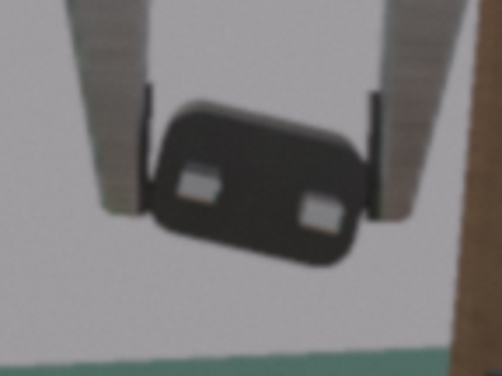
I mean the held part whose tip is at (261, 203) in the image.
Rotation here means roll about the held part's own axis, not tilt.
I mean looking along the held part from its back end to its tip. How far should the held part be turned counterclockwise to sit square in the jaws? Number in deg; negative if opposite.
-12
